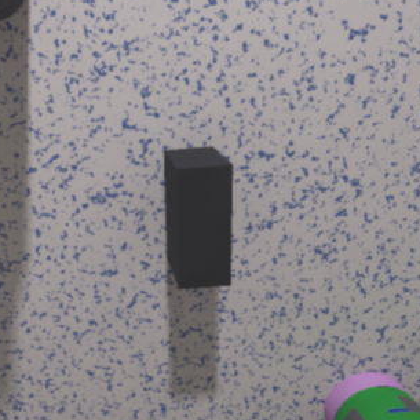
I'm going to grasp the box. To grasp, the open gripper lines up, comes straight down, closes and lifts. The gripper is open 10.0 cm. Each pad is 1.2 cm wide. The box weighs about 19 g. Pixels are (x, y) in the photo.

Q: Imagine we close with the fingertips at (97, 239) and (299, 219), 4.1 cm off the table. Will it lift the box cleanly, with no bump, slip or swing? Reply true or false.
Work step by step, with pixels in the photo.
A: Way in: clear.
The fingers overlap it by 0.4 cm from their tips.
Width at the pads: 2.6 cm
Once gripped, the pads press on it head-on.
Weight: about 19 g
Center of mass: (196, 215), 0.1 cm horizontally from the middle of where it's gripped
The pads can hold that.
Answer: true
